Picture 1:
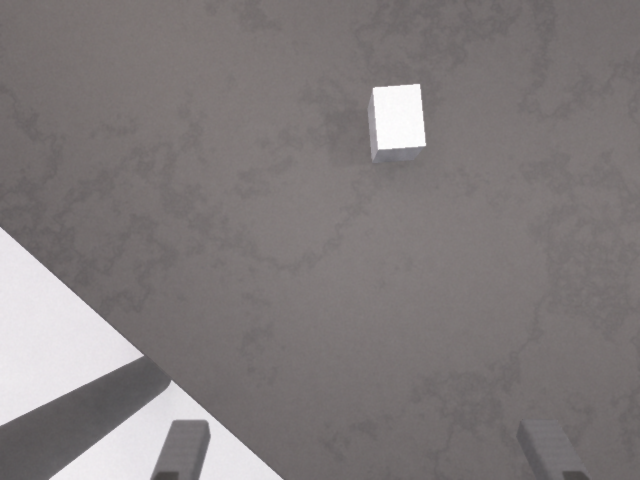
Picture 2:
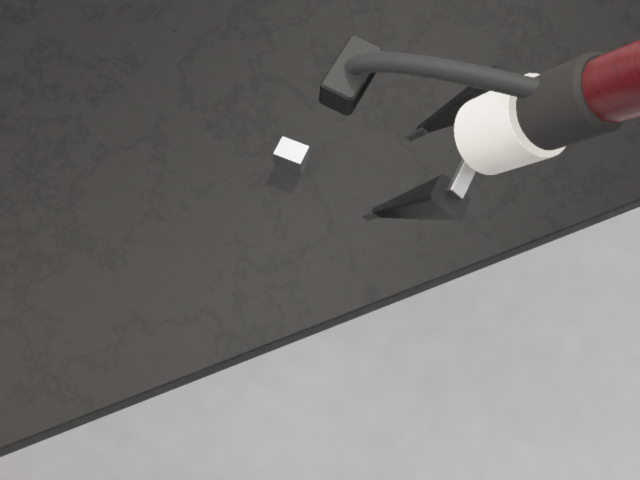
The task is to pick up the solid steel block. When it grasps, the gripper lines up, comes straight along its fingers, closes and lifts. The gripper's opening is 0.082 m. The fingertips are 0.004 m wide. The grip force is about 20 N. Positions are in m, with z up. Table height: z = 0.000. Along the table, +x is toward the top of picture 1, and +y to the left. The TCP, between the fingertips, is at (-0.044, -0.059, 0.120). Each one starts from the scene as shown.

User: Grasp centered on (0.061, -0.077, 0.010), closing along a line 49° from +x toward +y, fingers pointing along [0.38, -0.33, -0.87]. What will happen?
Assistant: It slips out as the fingers close.

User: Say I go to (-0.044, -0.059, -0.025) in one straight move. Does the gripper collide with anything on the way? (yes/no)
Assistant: yes

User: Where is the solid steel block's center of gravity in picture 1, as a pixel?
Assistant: (394, 126)

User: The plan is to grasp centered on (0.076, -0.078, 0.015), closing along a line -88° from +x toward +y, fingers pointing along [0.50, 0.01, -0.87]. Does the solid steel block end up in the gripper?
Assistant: Yes.

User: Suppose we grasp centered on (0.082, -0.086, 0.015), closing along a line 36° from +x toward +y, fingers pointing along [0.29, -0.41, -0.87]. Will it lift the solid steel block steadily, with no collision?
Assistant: Yes

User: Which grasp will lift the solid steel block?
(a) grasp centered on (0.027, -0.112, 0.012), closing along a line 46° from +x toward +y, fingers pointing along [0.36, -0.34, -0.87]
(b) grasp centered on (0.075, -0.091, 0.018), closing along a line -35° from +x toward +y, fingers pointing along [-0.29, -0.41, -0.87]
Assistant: (b)

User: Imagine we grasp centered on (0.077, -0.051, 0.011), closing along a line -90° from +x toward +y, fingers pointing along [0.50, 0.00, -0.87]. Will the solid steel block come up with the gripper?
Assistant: No.

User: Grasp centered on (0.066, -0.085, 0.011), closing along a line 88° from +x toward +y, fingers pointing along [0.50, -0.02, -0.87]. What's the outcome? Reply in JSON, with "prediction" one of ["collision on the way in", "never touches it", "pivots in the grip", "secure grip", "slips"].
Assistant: {"prediction": "secure grip"}

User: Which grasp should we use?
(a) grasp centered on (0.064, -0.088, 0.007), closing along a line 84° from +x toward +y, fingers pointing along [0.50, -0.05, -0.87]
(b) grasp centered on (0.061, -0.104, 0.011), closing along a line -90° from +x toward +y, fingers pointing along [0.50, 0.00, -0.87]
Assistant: (a)

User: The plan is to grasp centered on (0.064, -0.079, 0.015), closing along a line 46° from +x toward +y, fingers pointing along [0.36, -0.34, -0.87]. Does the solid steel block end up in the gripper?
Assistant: No
